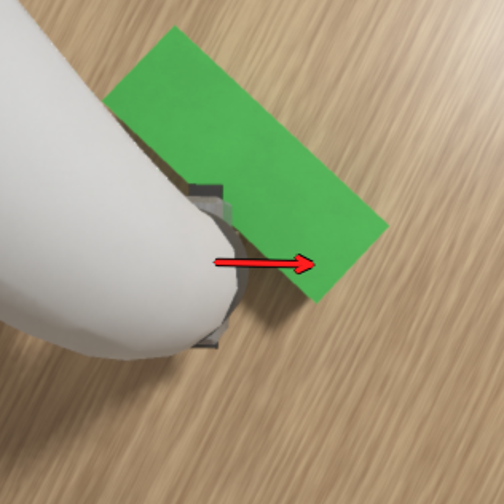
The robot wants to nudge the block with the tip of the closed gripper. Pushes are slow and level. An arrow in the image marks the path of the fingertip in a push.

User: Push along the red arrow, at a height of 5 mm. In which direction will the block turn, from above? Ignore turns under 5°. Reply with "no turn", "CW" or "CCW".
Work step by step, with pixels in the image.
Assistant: The push goes from (216, 262) to (310, 264).
In the image, it goes mostly right.
The center of mass is at (248, 168).
The push's line passes below the center of mass.
Pushing right, below the center of mass, turns it counterclockwise.
Answer: CCW
